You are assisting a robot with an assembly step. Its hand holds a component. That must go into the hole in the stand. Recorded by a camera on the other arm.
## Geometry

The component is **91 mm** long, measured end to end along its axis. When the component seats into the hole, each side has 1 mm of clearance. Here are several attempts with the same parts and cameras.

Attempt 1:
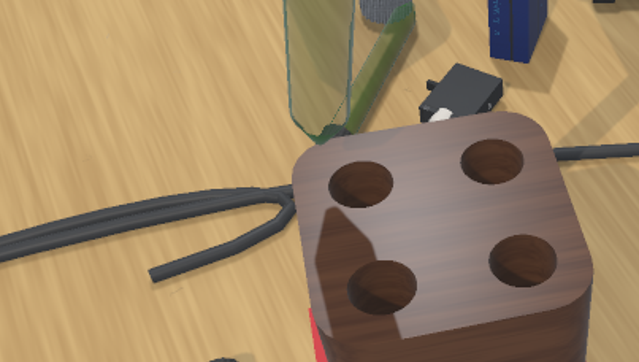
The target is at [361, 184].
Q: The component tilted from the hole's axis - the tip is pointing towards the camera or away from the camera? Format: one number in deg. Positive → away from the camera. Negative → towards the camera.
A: 17

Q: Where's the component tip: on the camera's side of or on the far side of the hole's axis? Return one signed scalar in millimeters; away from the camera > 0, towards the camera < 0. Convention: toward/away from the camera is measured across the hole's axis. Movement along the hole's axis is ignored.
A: 3.2

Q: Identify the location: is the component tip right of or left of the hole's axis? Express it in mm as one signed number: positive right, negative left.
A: -5.4

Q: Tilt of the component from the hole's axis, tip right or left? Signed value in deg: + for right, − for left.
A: -8
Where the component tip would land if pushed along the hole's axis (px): [329, 177]

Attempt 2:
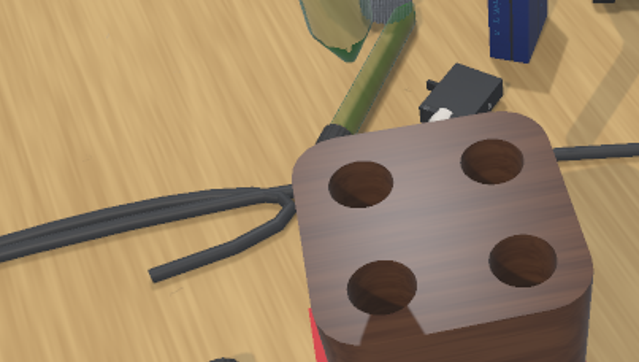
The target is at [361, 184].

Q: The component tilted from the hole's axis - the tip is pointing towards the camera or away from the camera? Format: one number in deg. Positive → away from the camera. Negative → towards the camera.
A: 16

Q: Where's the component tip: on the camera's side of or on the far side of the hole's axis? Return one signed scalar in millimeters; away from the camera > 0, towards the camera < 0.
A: 0.4

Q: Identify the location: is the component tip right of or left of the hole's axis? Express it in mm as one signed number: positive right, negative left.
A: 2.4

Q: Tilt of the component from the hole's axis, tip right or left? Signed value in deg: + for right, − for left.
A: 3
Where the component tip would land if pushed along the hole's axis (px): [373, 180]

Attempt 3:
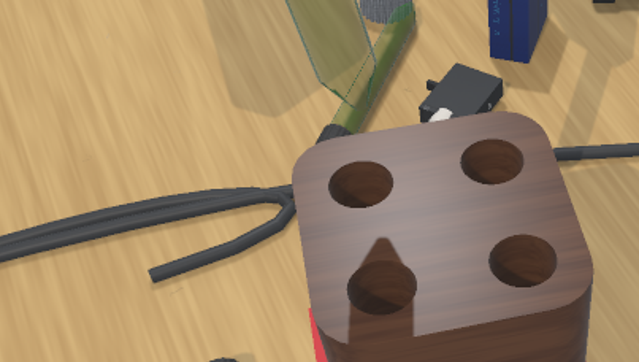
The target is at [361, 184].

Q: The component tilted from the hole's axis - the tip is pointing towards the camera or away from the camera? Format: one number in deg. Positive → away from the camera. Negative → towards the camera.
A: 6

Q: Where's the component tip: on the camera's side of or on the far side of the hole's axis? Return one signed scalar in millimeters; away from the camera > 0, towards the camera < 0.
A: 0.8

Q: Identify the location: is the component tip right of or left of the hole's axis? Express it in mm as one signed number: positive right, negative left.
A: 2.6

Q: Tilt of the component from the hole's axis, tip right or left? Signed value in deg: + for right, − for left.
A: 7
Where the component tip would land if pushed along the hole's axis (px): [374, 178]

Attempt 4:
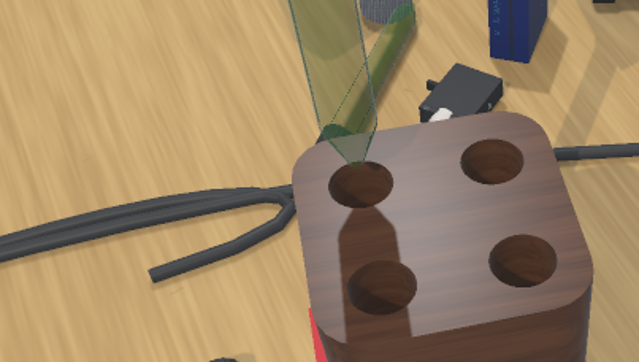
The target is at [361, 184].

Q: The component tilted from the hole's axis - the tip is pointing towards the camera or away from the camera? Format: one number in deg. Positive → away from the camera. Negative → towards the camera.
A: 0

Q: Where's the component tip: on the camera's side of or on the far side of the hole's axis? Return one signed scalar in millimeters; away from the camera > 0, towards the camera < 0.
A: 0.0

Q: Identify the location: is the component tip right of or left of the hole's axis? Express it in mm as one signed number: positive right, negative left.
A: 0.0

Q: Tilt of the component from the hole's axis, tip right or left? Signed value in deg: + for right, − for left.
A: 0
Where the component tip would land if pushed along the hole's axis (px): [361, 184]

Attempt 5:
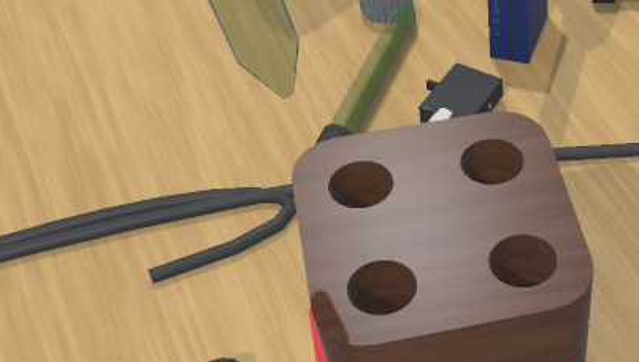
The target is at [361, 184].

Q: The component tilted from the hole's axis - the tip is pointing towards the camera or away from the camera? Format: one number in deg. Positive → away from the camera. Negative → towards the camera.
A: 1

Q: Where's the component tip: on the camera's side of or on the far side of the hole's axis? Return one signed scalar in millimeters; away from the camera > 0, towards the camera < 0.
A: -1.6

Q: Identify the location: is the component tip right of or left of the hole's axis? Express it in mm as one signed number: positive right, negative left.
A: -8.8

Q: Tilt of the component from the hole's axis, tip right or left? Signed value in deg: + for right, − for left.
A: 7
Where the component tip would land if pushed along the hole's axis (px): [315, 199]

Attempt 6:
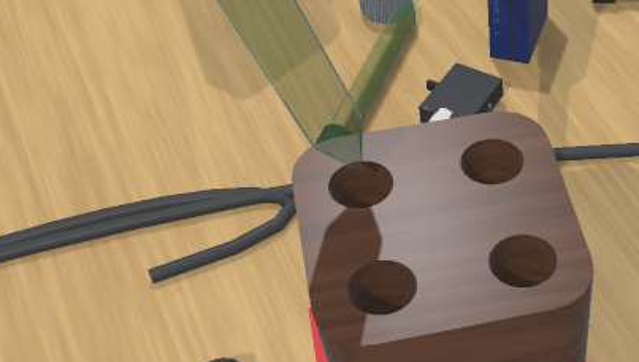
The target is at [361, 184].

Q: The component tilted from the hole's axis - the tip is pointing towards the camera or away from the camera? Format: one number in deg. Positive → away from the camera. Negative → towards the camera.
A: 2

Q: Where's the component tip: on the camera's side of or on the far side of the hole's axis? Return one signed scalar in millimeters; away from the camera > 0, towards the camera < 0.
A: 0.2

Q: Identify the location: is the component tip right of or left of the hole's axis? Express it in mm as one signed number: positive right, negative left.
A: -0.1

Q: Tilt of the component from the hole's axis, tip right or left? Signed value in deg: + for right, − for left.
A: 14
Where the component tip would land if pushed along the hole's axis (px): [360, 183]

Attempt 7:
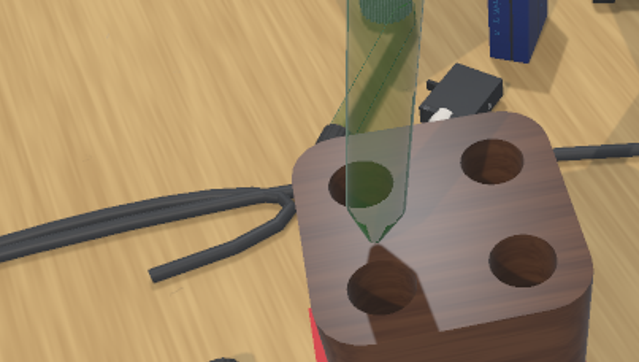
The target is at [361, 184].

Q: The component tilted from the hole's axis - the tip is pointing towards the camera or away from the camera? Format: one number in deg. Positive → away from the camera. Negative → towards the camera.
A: 4

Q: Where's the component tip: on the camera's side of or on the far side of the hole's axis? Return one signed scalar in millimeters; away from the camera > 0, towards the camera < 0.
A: -15.0

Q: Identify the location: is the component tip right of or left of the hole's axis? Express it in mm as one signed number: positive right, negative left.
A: 0.4

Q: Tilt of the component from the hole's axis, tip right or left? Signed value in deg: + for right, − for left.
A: -9
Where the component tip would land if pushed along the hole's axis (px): [375, 243]

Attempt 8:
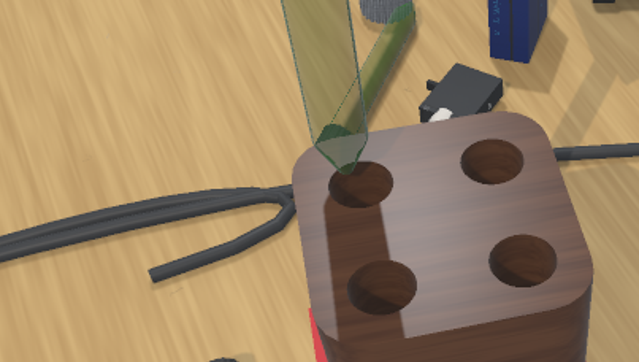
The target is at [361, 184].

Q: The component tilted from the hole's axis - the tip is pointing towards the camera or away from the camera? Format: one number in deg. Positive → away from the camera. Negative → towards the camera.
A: 5

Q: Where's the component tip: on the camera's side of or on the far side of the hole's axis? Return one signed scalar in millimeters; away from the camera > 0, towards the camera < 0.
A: 4.1

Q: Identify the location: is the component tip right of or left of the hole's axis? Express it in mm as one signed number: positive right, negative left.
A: -2.1

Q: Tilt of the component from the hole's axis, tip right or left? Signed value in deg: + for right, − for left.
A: -2
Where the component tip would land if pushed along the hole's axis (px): [346, 170]
